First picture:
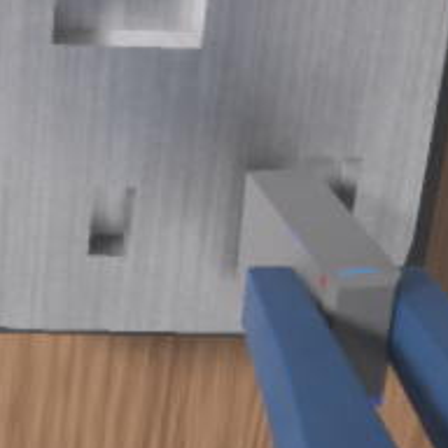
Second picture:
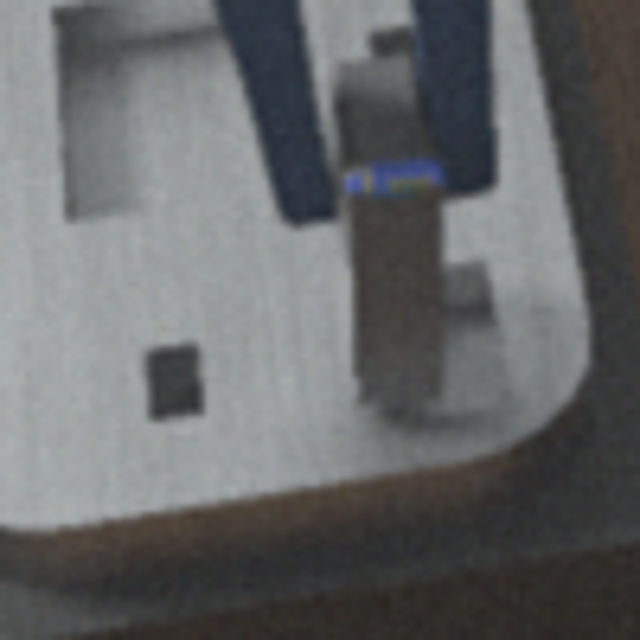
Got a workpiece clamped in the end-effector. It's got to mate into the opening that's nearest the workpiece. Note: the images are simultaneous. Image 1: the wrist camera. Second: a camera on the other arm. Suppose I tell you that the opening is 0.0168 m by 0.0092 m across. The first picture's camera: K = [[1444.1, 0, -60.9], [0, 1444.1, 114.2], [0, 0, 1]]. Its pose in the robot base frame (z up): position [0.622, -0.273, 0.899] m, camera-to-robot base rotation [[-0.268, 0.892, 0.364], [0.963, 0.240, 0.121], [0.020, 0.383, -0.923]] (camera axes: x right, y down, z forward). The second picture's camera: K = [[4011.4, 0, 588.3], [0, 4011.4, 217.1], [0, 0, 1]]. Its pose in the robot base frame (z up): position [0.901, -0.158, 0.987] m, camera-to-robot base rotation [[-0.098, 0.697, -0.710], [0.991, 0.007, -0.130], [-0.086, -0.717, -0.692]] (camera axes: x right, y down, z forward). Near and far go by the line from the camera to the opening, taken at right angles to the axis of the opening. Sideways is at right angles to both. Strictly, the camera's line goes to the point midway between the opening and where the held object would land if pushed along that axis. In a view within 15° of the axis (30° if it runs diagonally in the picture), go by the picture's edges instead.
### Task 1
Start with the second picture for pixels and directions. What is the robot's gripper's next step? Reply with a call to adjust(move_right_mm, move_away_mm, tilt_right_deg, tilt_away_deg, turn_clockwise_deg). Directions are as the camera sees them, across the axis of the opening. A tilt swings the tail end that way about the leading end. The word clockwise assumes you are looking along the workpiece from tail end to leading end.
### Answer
adjust(4.4, 0.0, -6, 0, 2)
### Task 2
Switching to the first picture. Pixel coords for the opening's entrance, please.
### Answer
(309, 226)
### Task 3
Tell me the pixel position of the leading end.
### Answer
(270, 227)
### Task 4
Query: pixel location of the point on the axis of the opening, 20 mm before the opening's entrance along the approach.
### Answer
(362, 319)
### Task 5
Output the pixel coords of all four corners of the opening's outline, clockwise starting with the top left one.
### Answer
(276, 155), (361, 157), (340, 293), (258, 292)
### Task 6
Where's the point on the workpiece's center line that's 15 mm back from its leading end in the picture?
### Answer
(320, 296)
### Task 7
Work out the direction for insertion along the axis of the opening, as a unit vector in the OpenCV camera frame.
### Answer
[-0.02, -0.38, 0.92]
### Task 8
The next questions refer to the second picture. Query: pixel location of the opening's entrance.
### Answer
(442, 338)
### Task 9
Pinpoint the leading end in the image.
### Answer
(387, 343)
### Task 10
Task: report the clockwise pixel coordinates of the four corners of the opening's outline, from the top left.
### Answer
(375, 275), (486, 257), (512, 403), (397, 422)
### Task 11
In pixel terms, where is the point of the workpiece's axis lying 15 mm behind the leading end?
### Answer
(385, 207)
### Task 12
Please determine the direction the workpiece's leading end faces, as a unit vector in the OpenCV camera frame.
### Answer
[-0.02, 0.73, 0.68]
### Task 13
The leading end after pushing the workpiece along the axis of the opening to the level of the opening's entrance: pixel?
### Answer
(388, 347)
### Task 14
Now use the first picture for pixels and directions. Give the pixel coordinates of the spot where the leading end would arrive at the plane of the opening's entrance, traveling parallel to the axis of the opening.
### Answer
(269, 225)
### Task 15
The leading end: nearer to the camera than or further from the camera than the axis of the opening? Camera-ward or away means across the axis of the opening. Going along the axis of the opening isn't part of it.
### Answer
Nearer
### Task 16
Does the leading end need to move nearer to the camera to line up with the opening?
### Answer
No
